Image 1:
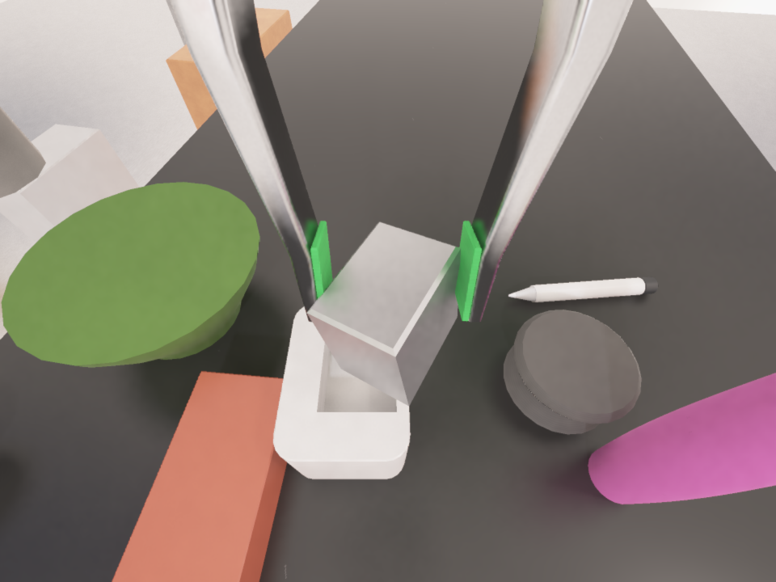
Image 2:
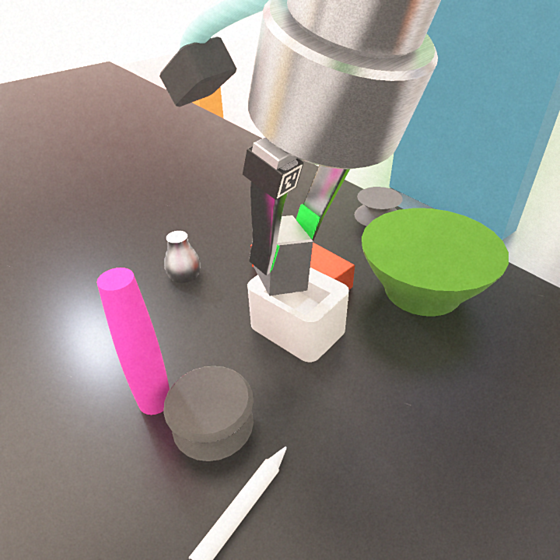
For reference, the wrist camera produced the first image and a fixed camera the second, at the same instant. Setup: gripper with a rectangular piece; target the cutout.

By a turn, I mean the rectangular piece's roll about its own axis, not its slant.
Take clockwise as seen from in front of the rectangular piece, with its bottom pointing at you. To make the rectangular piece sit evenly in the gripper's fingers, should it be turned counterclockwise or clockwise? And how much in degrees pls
clockwise, 31 degrees
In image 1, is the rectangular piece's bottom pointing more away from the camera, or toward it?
away
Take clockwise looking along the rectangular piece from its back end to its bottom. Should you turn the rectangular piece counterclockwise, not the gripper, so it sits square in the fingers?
yes
